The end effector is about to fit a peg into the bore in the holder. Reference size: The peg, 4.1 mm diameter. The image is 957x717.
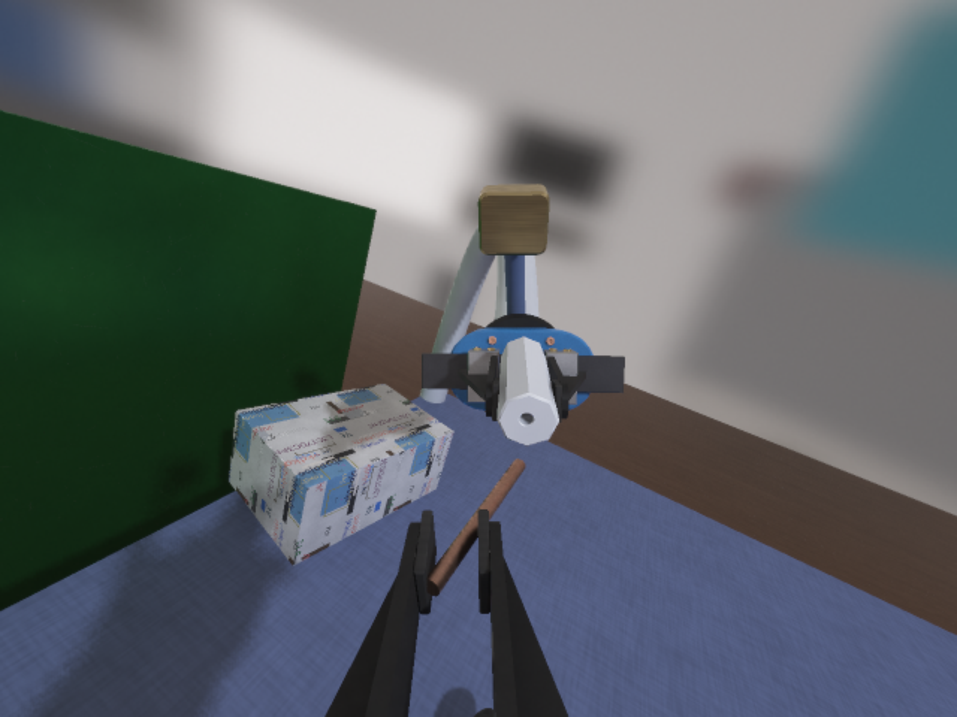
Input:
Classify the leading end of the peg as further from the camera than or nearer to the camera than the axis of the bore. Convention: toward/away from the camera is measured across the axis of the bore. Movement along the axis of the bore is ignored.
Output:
further
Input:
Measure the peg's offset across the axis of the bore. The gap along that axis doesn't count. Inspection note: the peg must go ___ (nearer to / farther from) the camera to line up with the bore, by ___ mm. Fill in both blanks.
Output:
Nearer to, 2.2 mm
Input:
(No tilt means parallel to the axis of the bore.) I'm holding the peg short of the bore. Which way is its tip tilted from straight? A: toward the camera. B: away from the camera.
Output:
B
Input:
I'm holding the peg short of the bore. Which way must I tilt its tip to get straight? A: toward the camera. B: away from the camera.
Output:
A
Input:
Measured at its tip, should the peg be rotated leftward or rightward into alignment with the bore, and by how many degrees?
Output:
Leftward, 23°
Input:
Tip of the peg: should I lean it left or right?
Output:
Left.
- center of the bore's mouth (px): (526, 419)
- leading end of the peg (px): (519, 464)
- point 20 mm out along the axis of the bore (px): (528, 453)
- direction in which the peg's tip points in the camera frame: [0.46, -0.29, 0.84]
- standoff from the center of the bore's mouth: 22.6 mm
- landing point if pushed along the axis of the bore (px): (518, 425)
